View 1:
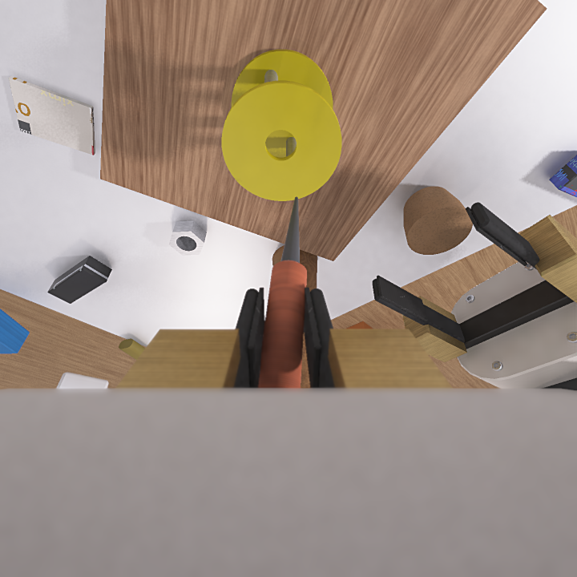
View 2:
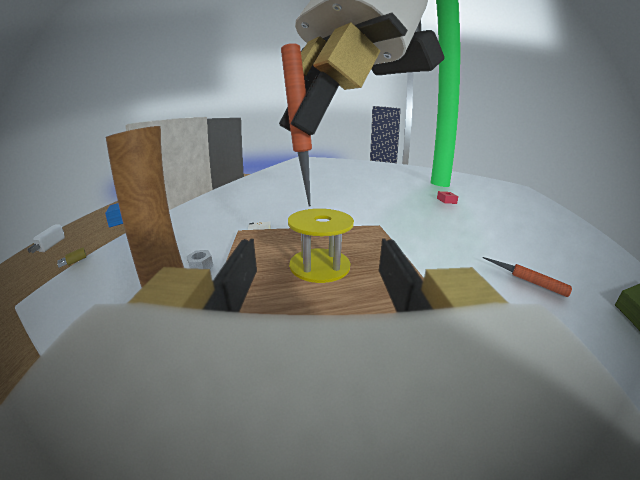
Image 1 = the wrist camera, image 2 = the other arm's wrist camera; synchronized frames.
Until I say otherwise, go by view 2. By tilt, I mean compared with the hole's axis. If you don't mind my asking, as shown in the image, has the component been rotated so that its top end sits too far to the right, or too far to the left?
Its top end sits 6.9° too far to the left.

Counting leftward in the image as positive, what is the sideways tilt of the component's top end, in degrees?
6.9°

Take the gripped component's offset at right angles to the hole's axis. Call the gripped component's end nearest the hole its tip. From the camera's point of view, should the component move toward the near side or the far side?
Toward the far side.

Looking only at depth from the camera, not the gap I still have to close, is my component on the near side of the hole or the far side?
It's on the near side.

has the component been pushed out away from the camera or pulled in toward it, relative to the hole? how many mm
pulled in toward the camera, 11.9 mm

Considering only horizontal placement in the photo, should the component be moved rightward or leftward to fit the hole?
It should be moved rightward.

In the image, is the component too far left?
Yes
